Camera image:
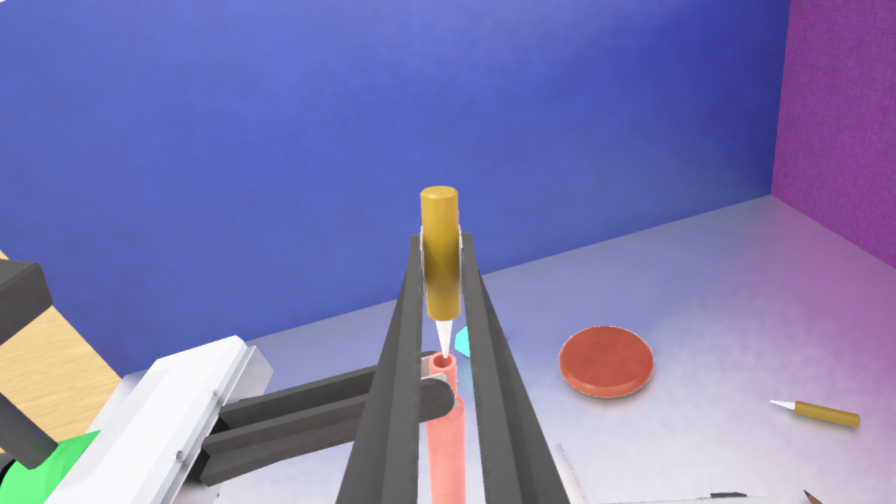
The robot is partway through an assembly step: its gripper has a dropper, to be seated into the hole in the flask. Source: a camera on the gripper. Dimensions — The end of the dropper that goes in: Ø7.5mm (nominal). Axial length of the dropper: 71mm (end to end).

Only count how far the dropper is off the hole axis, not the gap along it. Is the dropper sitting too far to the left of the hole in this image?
No
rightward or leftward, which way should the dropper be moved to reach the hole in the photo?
leftward
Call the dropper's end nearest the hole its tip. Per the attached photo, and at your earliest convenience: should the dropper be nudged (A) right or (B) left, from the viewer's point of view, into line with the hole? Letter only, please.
B
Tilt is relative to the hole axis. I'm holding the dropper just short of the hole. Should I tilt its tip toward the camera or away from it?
Away from the camera.
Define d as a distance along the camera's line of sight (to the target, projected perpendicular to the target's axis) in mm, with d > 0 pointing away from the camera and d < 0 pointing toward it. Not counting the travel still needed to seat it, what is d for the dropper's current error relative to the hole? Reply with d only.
2.1
